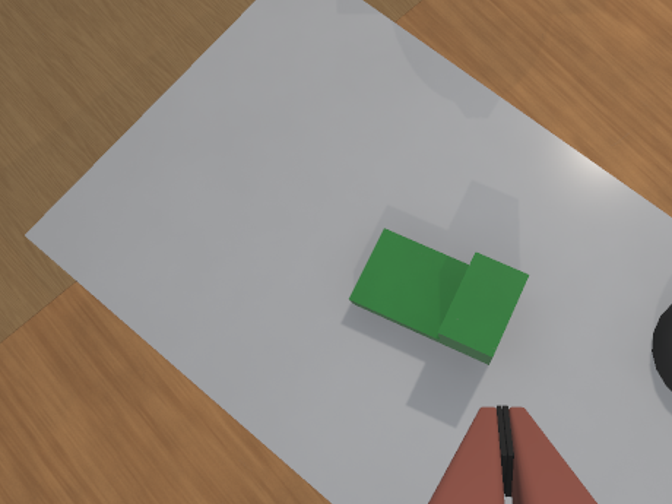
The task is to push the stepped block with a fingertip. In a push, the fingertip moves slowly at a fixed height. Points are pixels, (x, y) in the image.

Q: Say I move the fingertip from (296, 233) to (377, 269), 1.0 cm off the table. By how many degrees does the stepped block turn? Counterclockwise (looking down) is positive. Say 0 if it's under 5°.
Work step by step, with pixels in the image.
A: In the image, it goes mostly right.
The center of mass is at (453, 301).
The push's line passes through the center of mass.
Pushing right, through the center of mass, slides it with almost no turn.
Answer: 0
